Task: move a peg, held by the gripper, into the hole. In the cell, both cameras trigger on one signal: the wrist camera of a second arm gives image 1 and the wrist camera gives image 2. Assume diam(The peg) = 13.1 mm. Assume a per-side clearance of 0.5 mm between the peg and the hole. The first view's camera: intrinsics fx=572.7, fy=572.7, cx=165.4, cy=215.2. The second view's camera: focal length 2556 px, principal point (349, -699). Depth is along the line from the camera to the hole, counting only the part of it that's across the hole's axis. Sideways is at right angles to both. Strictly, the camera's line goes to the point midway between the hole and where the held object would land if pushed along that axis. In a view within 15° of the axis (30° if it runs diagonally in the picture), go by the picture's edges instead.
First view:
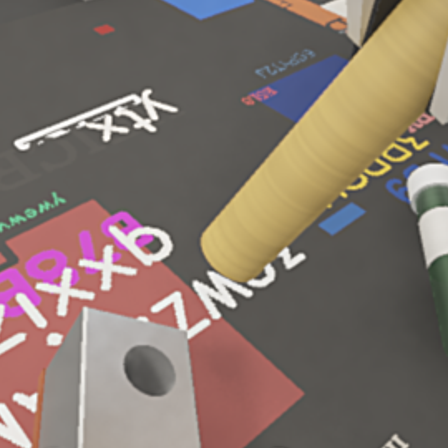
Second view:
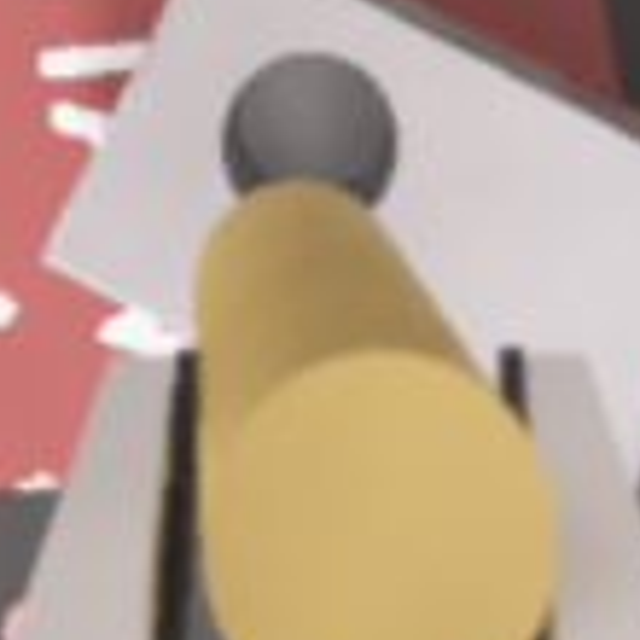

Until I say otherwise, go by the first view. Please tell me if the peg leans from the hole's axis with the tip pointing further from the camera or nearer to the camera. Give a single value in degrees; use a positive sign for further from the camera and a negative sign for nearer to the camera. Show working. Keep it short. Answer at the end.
If it were straight, the peg would be seen about 54° from end-on
It's seen about 54° from end-on
Its tail end leans 54 - 54 = 0°
Answer: 0
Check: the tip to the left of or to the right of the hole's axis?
left
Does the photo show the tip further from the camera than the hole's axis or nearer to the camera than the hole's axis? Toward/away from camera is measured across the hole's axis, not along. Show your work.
Tip at (230, 254), hole at (149, 369)
Gap along the axis ≈ 44.8 mm
Pushed straight in, it lands at (136, 373)
Its miss has a component of 11.8 px nearer to the camera
Scale that way ≈ 3.25 px/mm
Offset = 11.8 / 3.25 = 3.6 mm
Answer: nearer
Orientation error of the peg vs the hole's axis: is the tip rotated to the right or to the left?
left
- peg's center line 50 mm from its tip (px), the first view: (427, 43)
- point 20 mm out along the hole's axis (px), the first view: (187, 323)
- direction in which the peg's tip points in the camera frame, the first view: [-0.48, 0.63, 0.61]
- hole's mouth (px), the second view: (310, 143)
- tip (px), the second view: (298, 291)
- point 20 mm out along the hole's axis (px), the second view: (306, 173)
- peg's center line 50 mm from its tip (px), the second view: (352, 455)
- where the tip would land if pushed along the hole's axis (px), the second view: (309, 198)
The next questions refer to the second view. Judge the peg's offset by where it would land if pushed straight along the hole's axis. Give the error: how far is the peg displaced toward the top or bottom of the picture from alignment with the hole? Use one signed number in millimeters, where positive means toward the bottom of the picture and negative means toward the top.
+4.1 mm
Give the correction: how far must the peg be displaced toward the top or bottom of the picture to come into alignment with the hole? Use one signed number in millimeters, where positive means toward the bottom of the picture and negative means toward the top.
-4.1 mm
